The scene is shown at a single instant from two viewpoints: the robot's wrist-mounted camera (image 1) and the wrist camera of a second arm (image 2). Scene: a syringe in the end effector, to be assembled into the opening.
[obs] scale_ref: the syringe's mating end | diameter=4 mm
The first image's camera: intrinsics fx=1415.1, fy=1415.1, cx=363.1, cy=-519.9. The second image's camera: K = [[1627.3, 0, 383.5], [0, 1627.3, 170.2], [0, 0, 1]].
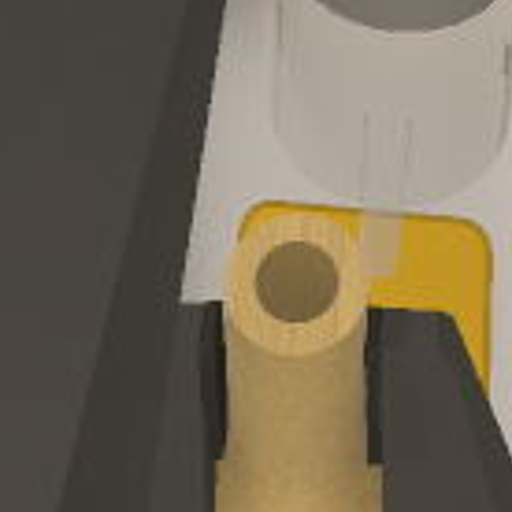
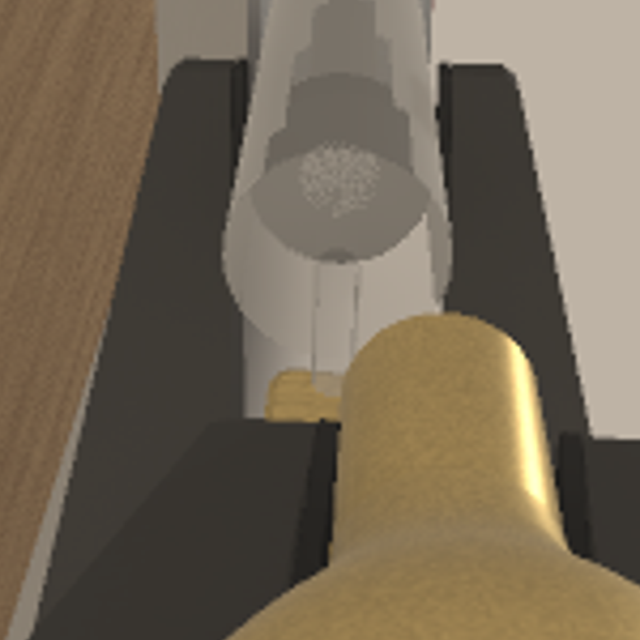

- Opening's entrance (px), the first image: (296,281)
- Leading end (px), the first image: (378,260)
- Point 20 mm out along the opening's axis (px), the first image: (297,141)
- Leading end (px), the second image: (333,377)
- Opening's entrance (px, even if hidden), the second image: (439,402)
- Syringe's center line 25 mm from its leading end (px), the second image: (338,241)
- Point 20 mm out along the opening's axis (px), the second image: (431,280)
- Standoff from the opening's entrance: 8 mm
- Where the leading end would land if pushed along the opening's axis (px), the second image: (329,431)
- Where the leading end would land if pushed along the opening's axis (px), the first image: (375,313)
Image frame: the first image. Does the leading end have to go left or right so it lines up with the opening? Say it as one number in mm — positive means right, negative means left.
-7
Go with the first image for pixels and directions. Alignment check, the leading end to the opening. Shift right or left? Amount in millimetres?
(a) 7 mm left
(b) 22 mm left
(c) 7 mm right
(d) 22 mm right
a
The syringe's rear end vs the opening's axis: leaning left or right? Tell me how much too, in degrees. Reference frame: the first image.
0.8 degrees right
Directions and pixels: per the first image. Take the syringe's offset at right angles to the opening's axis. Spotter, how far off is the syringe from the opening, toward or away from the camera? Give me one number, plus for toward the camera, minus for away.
+3 mm
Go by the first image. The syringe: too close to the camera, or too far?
Too close
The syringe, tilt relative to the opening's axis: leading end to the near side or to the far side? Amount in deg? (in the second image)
0.5 degrees to the far side
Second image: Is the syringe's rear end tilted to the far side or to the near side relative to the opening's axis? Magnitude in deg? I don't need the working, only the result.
0.5 degrees to the near side
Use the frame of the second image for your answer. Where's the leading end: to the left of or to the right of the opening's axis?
Left
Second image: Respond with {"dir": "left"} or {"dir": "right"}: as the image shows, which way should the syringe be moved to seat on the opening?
{"dir": "right"}
